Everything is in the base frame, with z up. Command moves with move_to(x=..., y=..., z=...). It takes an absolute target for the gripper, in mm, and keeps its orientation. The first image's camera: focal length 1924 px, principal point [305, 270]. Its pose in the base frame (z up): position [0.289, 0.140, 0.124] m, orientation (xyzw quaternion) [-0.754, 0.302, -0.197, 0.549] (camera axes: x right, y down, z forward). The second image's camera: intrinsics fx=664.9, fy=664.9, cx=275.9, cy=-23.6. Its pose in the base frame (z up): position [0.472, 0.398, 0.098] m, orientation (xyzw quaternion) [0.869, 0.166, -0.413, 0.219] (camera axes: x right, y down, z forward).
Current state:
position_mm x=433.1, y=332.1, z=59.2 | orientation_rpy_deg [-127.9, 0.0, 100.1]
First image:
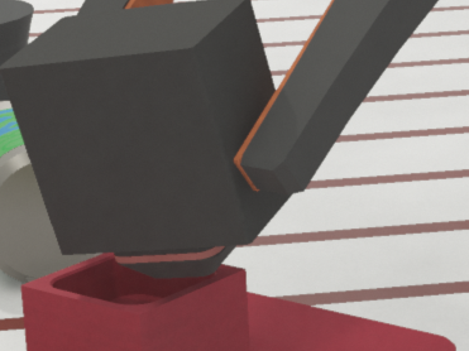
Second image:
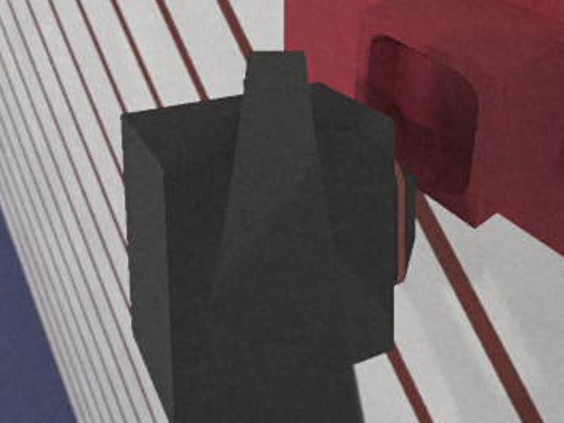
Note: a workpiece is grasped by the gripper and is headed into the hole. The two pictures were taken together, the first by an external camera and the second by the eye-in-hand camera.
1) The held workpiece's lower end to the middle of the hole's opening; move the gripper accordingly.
move_to(x=430.3, y=342.2, z=55.3)
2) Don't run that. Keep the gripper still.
move_to(x=433.1, y=332.1, z=59.2)
